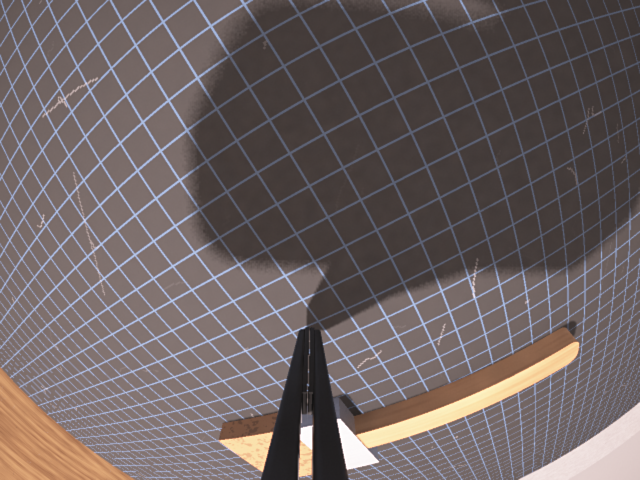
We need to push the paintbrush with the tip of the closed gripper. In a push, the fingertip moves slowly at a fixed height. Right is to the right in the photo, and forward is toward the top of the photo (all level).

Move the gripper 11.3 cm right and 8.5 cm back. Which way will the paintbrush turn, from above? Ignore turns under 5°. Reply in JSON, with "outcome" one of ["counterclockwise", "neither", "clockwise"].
{"outcome": "clockwise"}
